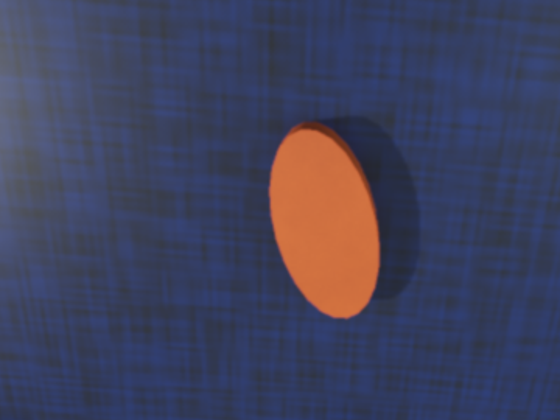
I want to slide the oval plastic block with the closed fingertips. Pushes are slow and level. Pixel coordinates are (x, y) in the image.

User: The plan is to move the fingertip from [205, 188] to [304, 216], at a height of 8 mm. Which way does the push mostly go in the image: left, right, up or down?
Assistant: right

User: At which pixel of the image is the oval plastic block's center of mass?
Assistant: [326, 223]

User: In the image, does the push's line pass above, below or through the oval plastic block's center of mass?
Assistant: Through it

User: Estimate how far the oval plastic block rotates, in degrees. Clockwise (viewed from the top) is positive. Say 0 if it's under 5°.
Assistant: 0
